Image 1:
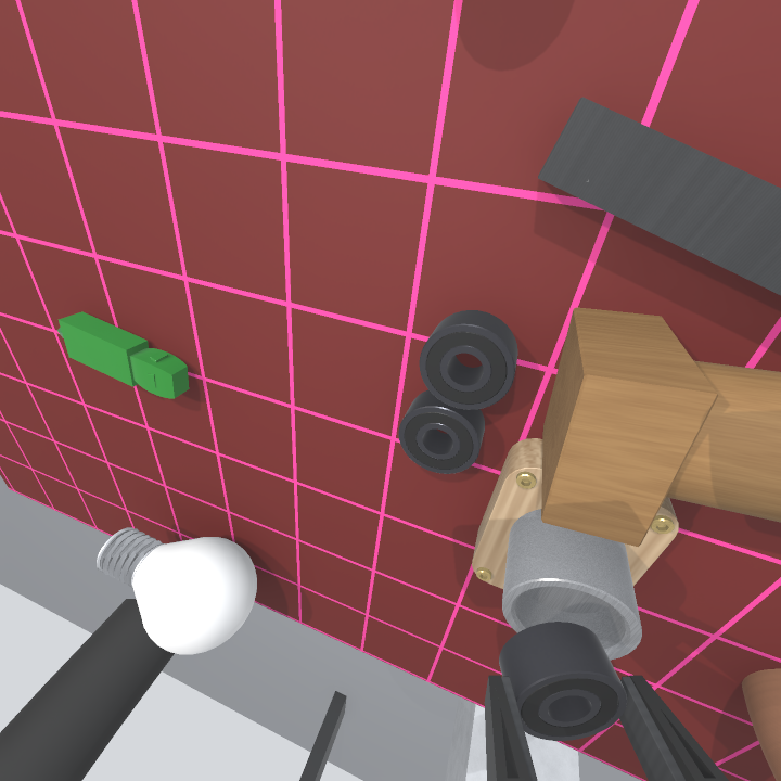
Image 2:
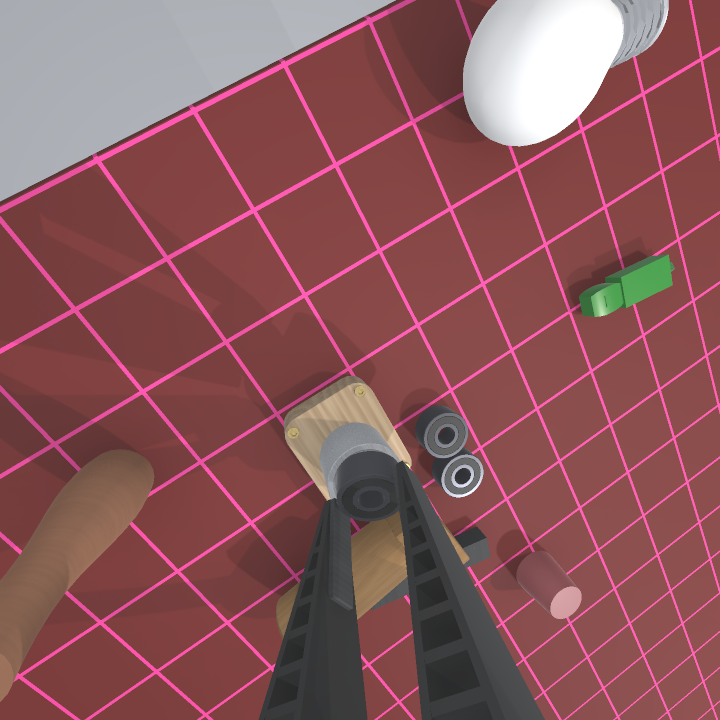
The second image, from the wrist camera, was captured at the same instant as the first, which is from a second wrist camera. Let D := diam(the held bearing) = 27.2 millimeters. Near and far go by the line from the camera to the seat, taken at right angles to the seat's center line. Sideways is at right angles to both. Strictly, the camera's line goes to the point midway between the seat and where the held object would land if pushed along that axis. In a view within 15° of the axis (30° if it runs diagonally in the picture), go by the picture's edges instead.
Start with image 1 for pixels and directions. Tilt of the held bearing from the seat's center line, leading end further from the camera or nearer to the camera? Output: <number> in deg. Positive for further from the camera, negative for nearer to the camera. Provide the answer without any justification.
+4
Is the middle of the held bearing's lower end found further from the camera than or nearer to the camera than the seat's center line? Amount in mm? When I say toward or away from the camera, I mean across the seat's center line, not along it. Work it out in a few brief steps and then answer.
Image 1: leading end at x=550, y=656, seat at x=567, y=622
Image 2: leading end at x=369, y=475, seat at x=366, y=480
Let g be the gap along the axis, d the offset away from image 1's camera, and s the offset to the right in image 1
s ≈ -4.5 mm
In image 1 it looks 8.7 mm out along the axis: 0.85 g + 0.53 d + 0.01 s = 8.7
In image 2 it looks -1.3 mm out along the axis: 0.55 g - 0.76 d + 0.35 s = -1.3
Solving: g = 7.2 mm, d = 4.9 mm
Answer: 4.9 mm further
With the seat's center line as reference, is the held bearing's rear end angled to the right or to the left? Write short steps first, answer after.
Leading end at x=550, y=656
10 mm back along its center line: x=565, y=699
If it were straight, that would be at x=550, y=699
The difference has a component of 16.4 px to the right
At about 4.63 px/mm, that's 16.4 / 4.63 = 3.5 mm
Its rear end leans asin(3.5 / 10) = 20° that way, so its leading end points to the left
Answer: right
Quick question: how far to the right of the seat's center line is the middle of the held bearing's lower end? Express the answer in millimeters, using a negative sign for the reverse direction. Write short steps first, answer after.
Leading end at x=550, y=656, seat at x=567, y=622
Gap along the axis ≈ 7.2 mm
Pushed straight in, it lands at x=549, y=629
Its miss has a component of 18.2 px to the left
Scale that way ≈ 4.02 px/mm
Offset = 18.2 / 4.02 = 4.5 mm
Answer: -4.5
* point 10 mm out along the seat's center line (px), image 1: x=569, y=661
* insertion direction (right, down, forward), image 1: [0.33, -0.49, 0.81]
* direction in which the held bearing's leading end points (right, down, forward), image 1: [0.00, -0.38, 0.92]
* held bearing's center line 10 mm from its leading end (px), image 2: x=370, y=494
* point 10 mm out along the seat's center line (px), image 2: x=372, y=492
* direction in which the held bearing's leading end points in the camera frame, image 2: [-0.05, -0.50, 0.87]
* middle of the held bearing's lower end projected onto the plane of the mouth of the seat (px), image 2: x=364, y=466
